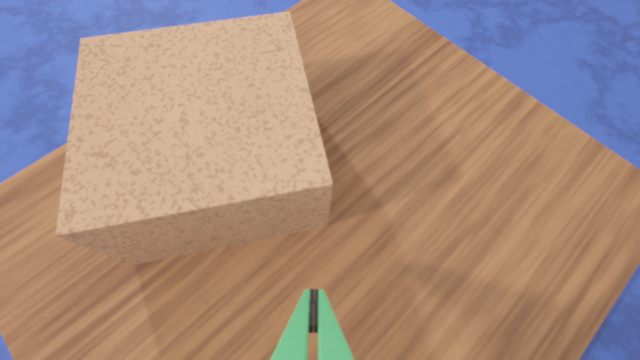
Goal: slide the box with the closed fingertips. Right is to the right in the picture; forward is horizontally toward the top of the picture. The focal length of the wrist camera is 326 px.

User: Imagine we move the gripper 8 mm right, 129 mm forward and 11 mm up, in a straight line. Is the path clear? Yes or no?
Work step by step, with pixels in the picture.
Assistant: Path of the gripper's tip: (314, 292) to (328, 66)
Height above the table: 45 mm to 56 mm
After 43 mm, a finger hits the box at (312, 201).
Answer: No

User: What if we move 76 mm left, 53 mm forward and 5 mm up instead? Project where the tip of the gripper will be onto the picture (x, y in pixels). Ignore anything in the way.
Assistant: (169, 184)
